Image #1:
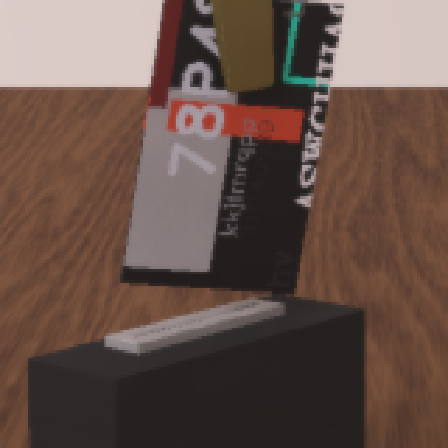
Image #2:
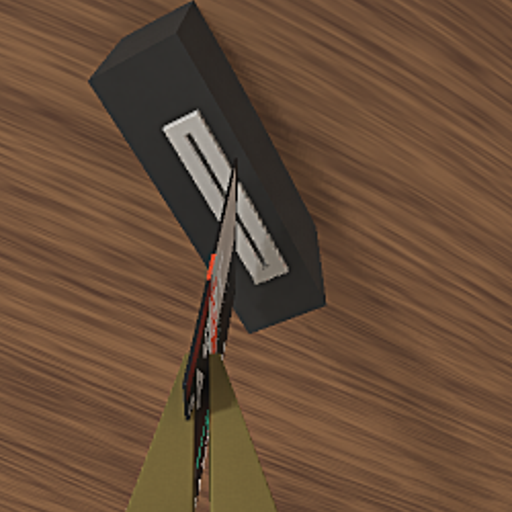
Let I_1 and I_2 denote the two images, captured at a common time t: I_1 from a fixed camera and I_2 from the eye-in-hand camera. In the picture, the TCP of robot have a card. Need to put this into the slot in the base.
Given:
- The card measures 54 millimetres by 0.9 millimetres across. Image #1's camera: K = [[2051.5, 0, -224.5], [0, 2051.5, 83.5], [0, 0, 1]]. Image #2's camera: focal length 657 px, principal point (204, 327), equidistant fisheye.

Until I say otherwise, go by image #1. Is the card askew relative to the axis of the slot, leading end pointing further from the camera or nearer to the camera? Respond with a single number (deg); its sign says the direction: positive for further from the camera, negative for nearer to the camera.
1

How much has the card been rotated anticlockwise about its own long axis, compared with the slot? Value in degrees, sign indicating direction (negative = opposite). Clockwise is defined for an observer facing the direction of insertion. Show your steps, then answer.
Across its leading end, its midline runs from (124, 283) to (289, 294)
Matched to the slot, that would run from (150, 296) to (262, 281)
So it's rolled about 28° clockwise
Final answer: -28

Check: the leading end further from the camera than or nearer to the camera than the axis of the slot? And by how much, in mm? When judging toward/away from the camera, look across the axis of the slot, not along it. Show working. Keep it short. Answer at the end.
Image #1: leading end at (208, 288), slot at (197, 319)
Image #2: leading end at (235, 228), slot at (229, 204)
Let g be the gap along the axis, d the offset away from image #1's camera, and s the offset to the right in image #1
s ≈ 3.2 mm
In image #1 it looks 8.8 mm out along the axis: 0.97 g + 0.23 d = 8.8
In image #2 it looks 2.7 mm across the axis (right is positive): 0.95 d - 0.32 s = 2.7
Solving: g = 8.1 mm, d = 3.9 mm
Final answer: 3.9 mm further

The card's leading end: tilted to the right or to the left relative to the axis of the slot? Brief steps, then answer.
Leading end at (208, 288)
50 mm back along its center line: (235, 120)
If it were straight, that would be at (207, 117)
The difference has a component of 28.3 px to the right
At about 3.58 px/mm, that's 28.3 / 3.58 = 7.9 mm
Its back end leans asin(7.9 / 50) = 9° that way, so its leading end points to the left
Final answer: Left
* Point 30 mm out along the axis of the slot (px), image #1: (196, 216)
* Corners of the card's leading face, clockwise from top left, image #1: (124, 282), (289, 293), (290, 294), (125, 283)
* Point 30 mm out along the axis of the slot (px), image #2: (224, 252)
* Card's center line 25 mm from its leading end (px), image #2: (225, 280)
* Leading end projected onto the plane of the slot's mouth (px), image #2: (236, 216)
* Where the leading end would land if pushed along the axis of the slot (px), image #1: (208, 316)

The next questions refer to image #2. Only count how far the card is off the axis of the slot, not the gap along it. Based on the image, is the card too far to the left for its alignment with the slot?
No

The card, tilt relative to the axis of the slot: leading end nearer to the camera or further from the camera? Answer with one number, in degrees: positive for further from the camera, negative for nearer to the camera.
-8

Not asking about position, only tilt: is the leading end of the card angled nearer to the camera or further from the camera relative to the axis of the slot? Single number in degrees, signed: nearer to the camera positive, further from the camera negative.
8
